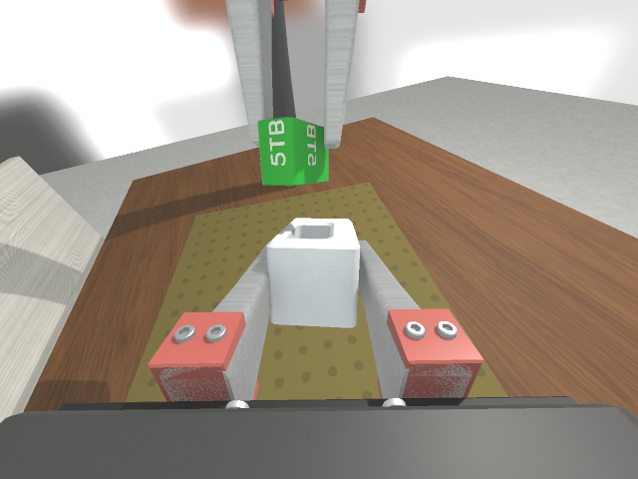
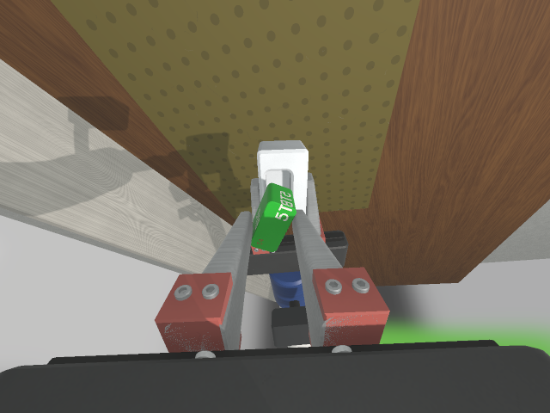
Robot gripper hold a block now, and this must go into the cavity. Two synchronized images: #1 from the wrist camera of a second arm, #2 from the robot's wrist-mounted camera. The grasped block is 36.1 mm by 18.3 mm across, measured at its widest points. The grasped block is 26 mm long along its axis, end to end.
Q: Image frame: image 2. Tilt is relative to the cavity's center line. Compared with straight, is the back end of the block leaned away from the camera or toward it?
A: Away from the camera

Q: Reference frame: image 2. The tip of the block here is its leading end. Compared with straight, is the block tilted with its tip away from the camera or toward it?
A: It's tilted with its tip toward the camera.

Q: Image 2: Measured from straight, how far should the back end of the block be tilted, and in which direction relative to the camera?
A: 3°, toward the camera

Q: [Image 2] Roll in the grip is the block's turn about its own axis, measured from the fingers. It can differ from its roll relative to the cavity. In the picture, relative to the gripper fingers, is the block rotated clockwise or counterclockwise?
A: It's rotated clockwise.

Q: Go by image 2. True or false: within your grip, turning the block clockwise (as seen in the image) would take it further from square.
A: True

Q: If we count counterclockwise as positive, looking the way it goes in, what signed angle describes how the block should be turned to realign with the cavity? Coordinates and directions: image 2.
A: 23°

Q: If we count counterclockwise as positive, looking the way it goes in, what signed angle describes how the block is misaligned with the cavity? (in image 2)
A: -23°

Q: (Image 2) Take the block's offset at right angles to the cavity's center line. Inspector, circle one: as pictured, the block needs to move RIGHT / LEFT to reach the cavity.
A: Right
